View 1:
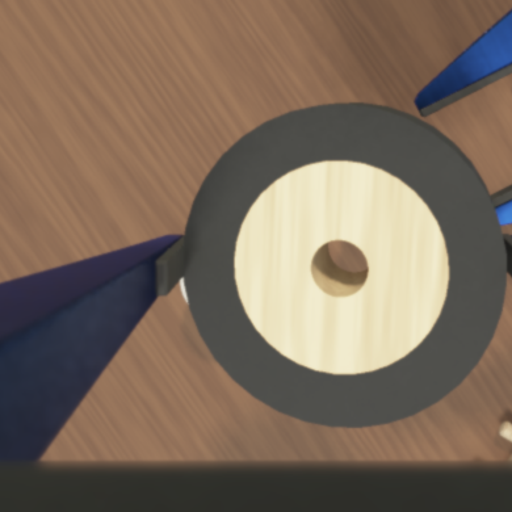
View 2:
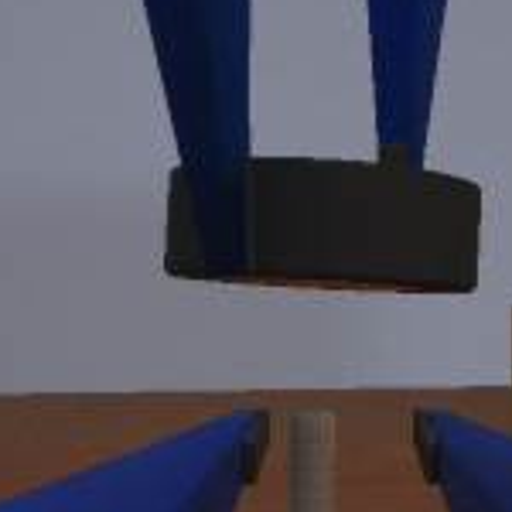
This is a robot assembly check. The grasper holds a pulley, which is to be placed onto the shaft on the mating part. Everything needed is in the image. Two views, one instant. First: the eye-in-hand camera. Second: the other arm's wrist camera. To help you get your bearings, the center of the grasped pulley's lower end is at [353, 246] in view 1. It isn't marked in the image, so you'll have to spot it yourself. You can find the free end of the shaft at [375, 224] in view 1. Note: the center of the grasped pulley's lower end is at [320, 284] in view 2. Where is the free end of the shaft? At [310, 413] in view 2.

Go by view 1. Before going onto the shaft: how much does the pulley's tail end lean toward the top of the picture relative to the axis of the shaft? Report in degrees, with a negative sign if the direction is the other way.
0.2
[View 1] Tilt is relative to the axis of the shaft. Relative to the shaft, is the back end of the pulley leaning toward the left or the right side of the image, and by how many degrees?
Toward the left side, 5.8 degrees
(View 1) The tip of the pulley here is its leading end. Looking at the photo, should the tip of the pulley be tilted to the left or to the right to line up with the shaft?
To the left.
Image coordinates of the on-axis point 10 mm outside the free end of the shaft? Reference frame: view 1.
[375, 232]
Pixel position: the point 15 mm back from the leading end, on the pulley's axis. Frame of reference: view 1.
[342, 264]
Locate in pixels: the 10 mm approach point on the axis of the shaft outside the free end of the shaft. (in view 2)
[310, 357]
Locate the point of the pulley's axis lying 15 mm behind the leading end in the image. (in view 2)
[325, 201]
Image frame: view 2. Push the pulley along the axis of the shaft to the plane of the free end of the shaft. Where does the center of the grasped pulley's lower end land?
[320, 409]
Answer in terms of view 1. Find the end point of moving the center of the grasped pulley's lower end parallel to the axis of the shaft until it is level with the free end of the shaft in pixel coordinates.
[357, 225]
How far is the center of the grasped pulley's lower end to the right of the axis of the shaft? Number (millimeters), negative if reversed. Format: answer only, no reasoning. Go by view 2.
1.7
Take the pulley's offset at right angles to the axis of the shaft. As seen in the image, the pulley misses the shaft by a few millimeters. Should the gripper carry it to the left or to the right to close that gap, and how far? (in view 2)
To the left, 1.7 mm
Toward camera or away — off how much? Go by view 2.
3.6 mm away from the camera.
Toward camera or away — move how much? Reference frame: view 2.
3.6 mm toward the camera.
